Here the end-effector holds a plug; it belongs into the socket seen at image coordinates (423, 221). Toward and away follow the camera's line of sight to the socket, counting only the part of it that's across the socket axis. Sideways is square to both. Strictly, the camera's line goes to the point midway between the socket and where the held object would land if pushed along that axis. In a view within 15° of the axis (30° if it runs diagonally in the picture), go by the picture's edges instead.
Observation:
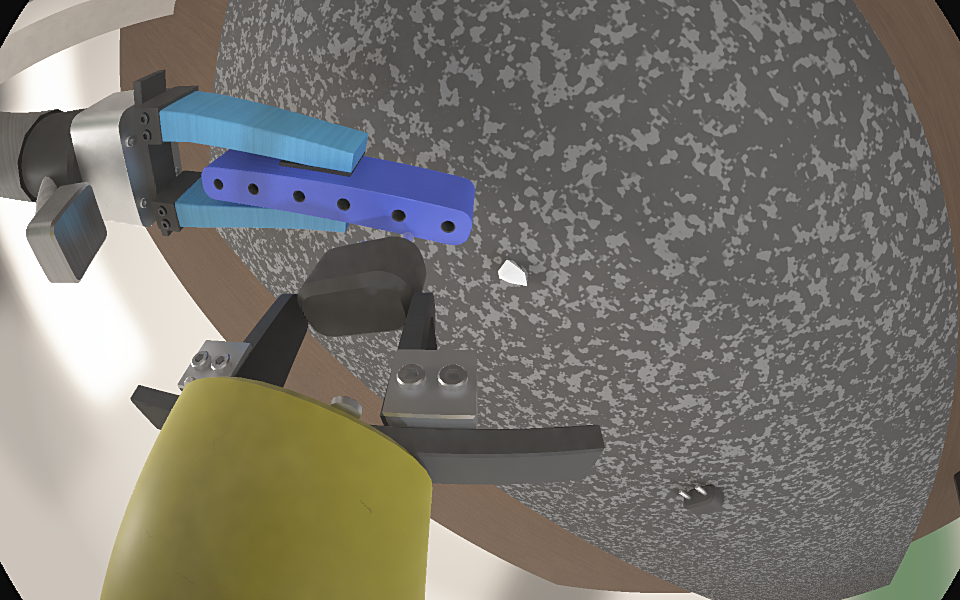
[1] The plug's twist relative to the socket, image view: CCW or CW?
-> CCW
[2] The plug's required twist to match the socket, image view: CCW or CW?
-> CW
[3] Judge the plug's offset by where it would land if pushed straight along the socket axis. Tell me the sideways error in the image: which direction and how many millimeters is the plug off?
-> Left, 11 mm
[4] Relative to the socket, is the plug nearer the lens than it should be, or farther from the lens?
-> Farther
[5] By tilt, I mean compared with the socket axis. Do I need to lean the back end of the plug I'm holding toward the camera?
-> No.
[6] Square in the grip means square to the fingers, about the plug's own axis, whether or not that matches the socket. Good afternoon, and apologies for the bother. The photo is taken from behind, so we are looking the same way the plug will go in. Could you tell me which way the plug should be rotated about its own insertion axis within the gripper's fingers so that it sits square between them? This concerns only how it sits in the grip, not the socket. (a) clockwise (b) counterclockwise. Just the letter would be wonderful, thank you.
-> a
